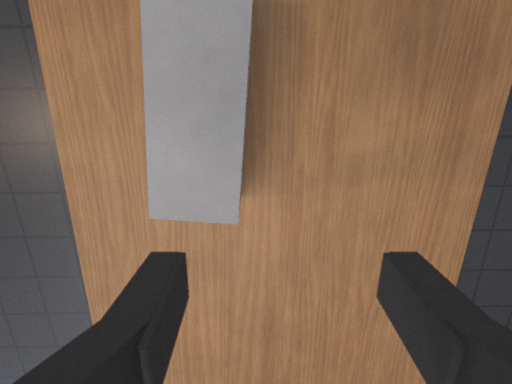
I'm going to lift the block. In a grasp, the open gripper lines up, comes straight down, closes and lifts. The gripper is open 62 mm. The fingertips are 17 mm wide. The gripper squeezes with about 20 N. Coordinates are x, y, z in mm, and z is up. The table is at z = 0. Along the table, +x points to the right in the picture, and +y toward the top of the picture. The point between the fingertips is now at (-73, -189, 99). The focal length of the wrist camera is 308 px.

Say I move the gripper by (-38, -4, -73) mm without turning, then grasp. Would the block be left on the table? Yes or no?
No

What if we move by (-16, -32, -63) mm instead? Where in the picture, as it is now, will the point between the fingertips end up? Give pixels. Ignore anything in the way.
(243, 257)

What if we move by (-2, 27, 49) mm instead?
(304, 312)
